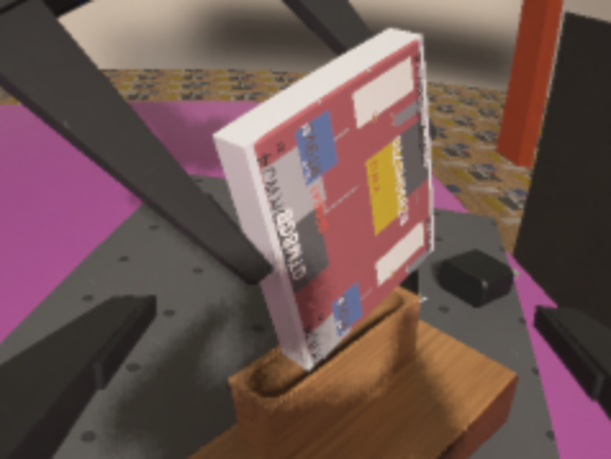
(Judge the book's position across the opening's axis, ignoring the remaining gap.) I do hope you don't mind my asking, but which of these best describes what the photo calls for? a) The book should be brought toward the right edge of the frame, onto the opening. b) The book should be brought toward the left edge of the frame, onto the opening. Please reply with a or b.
b
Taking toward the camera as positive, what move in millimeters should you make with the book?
6.9 mm
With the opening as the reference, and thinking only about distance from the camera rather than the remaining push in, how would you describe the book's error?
Further from the camera than the target
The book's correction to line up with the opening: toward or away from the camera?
Toward
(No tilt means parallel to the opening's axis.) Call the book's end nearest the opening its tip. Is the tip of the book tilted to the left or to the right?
The tip is tilted to the right.
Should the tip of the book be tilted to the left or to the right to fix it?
The tip should be tilted to the left.
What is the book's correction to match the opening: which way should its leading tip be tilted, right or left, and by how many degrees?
Left, 6 degrees
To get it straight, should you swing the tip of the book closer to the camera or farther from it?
closer
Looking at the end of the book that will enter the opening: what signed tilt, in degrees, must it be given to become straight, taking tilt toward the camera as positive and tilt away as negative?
8°
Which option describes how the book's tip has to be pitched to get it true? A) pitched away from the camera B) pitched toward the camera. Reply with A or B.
B
